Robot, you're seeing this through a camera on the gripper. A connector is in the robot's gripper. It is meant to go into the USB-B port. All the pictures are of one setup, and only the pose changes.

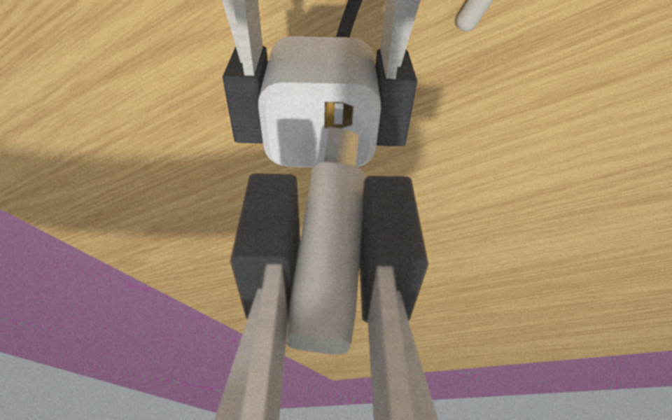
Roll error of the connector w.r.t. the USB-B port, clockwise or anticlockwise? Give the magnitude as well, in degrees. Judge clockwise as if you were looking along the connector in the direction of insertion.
6° clockwise
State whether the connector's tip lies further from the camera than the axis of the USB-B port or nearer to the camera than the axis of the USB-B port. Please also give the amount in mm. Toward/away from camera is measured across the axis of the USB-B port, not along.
1.4 mm nearer
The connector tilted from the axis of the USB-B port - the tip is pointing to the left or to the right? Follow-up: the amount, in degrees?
6° right
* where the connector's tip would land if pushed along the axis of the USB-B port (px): (341, 111)

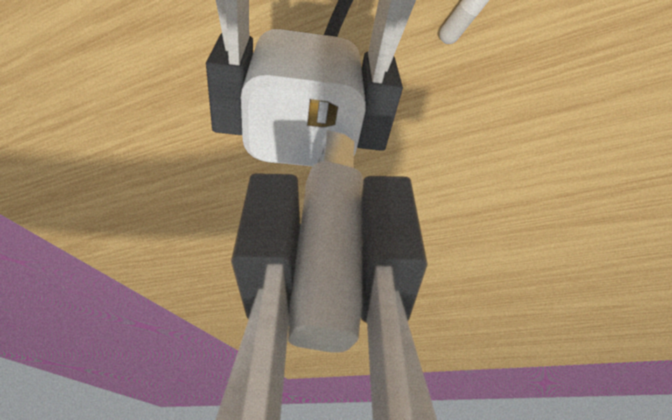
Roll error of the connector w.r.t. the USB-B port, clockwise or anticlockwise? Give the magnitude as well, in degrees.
10° clockwise
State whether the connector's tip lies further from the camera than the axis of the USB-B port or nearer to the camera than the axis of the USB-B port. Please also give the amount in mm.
1.0 mm further
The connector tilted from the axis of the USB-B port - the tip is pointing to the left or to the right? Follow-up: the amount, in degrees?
3° right
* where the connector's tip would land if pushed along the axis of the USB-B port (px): (336, 117)

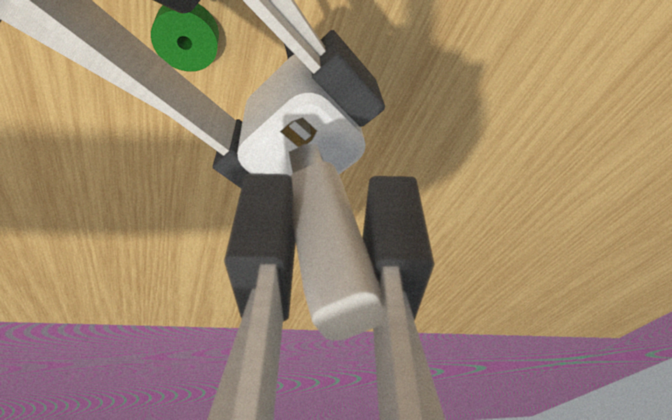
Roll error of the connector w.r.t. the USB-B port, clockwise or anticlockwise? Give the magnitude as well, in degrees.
20° clockwise
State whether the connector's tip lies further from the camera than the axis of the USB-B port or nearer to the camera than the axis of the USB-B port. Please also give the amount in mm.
0.3 mm nearer
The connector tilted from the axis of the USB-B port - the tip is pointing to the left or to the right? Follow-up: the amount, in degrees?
6° left
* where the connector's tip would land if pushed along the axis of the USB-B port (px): (306, 131)

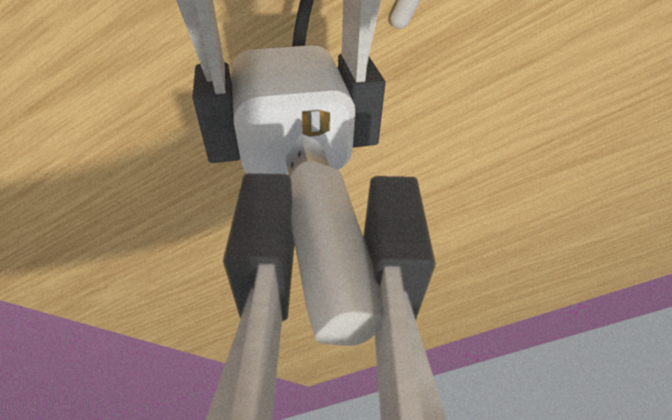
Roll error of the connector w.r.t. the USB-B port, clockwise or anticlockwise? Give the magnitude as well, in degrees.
32° clockwise
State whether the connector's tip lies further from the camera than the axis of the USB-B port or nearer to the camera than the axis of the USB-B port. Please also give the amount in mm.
1.2 mm nearer
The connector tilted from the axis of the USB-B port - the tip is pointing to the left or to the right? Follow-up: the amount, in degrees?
0°
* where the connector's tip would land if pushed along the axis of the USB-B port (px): (298, 124)
